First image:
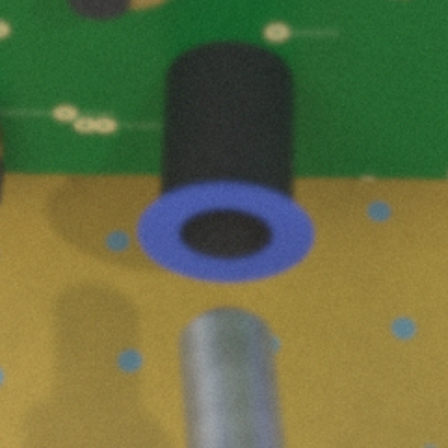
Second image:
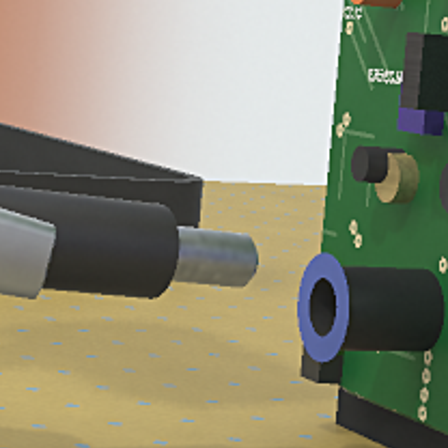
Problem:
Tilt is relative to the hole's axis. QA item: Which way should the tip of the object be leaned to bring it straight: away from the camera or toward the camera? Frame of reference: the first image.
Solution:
The tip should be leaned 4.2° toward the camera.

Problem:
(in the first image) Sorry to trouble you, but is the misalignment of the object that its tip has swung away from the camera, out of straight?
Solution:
Yes

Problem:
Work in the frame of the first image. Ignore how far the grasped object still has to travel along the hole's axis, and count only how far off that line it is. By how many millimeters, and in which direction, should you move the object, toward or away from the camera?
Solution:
4.5 mm away from the camera

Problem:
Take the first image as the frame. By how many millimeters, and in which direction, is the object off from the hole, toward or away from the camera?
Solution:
4.5 mm toward the camera

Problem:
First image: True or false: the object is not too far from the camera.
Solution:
True

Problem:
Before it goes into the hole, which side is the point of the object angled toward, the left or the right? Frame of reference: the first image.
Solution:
It's angled toward the left.

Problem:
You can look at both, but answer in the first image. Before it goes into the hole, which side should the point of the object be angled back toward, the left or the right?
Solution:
It should be angled back toward the right.

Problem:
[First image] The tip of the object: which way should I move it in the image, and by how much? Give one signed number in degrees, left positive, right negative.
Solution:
-6.0°
